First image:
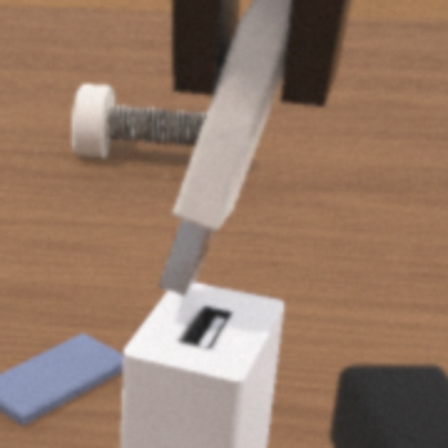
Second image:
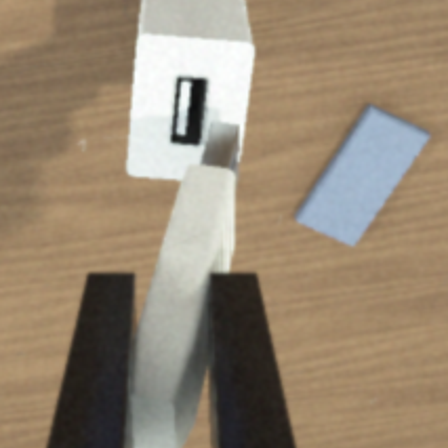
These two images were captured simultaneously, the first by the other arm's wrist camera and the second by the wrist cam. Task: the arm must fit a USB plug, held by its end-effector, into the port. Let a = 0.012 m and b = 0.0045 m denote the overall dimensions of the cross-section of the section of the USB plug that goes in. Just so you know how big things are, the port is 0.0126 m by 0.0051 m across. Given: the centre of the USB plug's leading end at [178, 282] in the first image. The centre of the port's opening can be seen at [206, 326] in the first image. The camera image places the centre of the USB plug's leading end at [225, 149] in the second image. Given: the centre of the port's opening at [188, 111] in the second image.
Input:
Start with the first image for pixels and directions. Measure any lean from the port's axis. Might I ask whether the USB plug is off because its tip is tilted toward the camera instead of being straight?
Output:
Yes
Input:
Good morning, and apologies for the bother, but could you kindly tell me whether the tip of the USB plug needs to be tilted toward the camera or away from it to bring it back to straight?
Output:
Away
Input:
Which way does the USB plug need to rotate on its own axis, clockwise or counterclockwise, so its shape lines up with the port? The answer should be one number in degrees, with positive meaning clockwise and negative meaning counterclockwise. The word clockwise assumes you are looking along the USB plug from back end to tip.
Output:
5
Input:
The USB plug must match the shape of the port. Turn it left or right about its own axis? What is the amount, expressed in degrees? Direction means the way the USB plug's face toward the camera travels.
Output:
5° left
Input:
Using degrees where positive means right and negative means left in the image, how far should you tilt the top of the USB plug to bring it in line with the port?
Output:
-15°
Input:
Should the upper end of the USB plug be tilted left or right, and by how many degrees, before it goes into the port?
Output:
Left, 15 degrees
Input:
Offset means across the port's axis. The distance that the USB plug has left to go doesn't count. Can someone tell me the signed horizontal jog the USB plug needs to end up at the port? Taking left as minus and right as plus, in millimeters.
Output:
+5 mm
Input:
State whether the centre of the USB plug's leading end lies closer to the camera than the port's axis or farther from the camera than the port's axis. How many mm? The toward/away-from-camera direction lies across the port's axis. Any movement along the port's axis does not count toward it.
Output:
5 mm farther
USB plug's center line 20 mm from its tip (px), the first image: [220, 164]
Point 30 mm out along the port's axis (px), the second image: [191, 225]
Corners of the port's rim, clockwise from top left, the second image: [176, 75], [208, 78], [200, 146], [170, 143]
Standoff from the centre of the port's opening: 5 mm
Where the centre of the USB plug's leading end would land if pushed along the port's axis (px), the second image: [224, 133]
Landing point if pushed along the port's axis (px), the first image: [176, 308]
